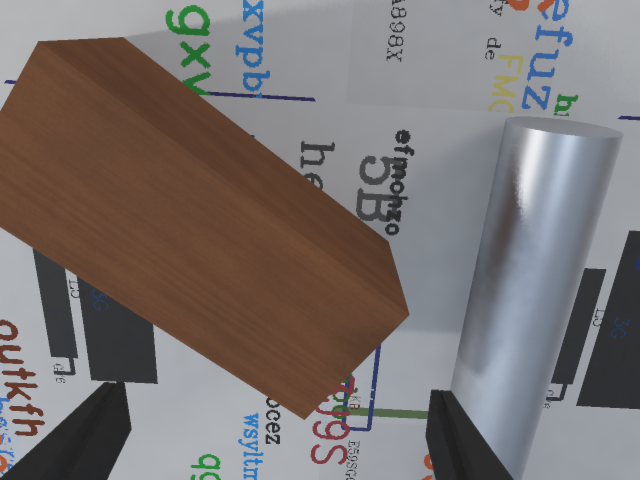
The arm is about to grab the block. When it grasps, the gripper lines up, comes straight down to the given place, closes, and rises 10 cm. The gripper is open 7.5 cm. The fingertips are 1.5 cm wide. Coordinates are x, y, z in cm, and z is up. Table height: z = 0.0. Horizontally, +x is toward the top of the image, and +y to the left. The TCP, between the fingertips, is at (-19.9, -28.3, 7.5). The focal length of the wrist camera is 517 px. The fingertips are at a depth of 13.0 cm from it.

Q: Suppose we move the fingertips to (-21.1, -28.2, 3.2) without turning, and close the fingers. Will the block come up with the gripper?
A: No.

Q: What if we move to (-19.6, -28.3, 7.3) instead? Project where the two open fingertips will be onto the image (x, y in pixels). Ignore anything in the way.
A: (130, 388) and (427, 396)

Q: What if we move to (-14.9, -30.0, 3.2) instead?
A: (212, 167) and (470, 172)

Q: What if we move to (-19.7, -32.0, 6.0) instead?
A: (279, 363) and (552, 370)
